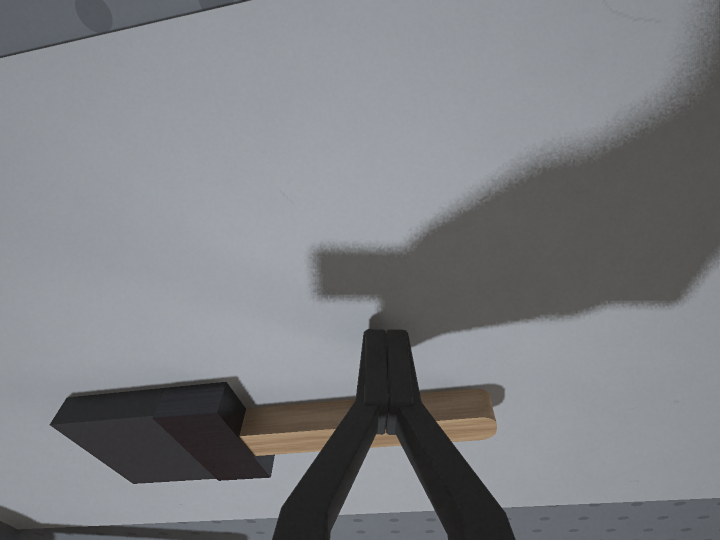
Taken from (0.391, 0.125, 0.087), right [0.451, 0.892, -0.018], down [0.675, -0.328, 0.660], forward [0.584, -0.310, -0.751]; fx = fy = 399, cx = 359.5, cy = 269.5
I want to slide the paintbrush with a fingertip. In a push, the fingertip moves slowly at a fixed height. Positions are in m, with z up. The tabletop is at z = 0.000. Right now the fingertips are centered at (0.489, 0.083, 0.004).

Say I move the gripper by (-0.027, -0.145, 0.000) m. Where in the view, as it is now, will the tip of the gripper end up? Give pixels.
(32, 405)

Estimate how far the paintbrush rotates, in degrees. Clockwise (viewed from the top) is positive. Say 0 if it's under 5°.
0

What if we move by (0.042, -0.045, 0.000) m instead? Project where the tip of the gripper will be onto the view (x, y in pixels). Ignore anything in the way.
(329, 430)

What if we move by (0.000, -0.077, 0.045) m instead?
(159, 531)

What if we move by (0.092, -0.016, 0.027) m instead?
(441, 529)

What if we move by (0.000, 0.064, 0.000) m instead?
(589, 285)

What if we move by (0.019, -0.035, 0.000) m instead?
(322, 397)

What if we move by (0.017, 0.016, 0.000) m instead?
(446, 362)

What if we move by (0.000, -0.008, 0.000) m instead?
(362, 352)
